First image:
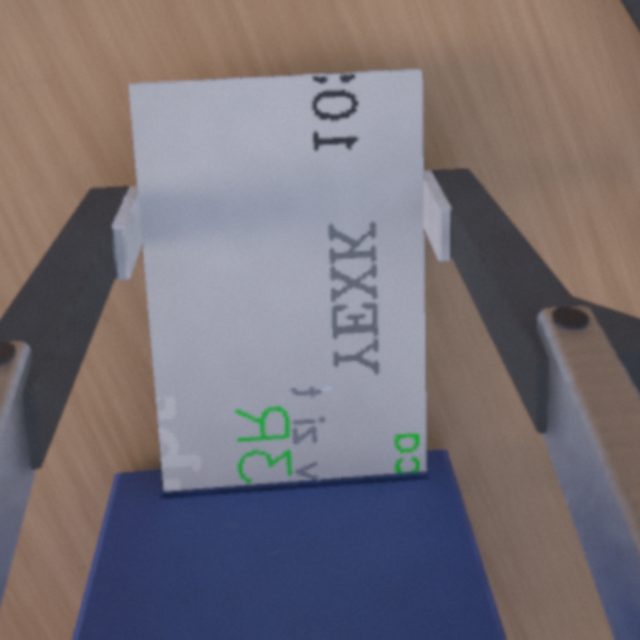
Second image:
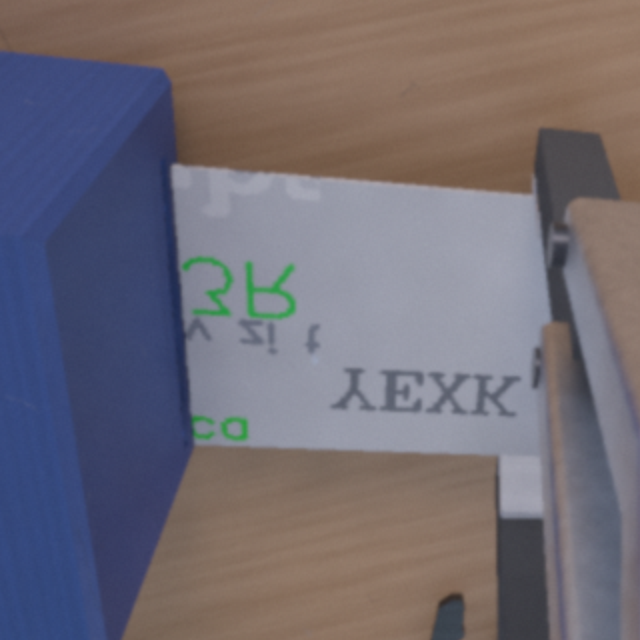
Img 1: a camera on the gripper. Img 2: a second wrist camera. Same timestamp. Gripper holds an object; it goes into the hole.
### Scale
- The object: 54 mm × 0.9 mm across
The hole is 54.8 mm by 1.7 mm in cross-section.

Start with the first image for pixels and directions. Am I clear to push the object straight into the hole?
Yes. It's lined up and straight, so slide it straight in.
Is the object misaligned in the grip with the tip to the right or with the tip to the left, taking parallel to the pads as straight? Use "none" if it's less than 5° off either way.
none
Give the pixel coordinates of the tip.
[296, 479]
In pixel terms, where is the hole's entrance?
[296, 484]
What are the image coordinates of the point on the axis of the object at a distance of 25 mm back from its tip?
[291, 371]
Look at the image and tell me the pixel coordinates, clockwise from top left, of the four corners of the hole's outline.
[166, 490], [423, 472], [424, 477], [165, 496]
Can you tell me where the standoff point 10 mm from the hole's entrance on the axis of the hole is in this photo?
[294, 441]
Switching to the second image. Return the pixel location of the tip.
[183, 316]
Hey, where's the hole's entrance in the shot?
[175, 314]
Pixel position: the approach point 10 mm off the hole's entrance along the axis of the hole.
[240, 318]
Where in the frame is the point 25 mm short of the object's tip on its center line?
[341, 325]
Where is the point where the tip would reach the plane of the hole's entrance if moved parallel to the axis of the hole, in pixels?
[175, 315]
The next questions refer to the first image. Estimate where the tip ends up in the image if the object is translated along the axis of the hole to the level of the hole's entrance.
[296, 485]
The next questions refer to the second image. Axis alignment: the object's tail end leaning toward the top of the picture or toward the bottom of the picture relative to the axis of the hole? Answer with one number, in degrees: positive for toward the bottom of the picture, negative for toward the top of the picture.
0
